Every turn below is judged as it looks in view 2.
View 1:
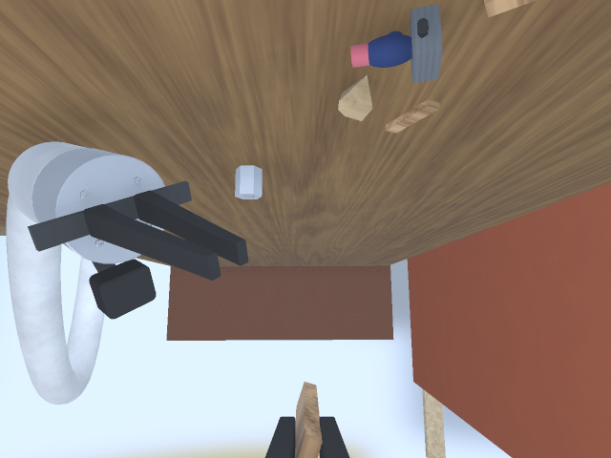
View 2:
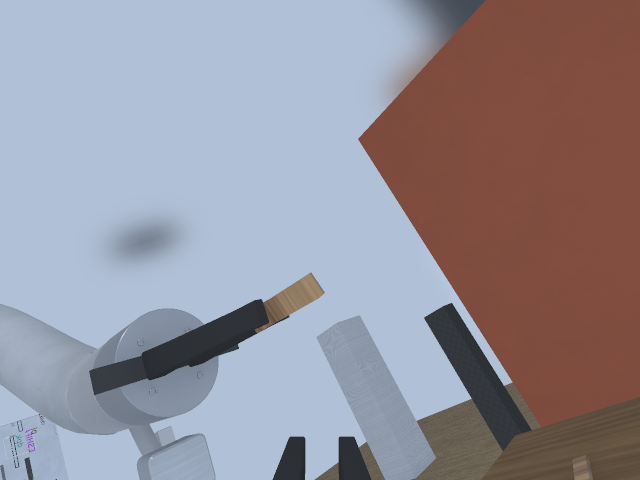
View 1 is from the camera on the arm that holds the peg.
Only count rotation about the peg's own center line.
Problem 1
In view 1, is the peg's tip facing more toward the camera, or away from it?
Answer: away
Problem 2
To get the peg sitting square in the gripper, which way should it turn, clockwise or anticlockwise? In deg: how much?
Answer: clockwise, 18°
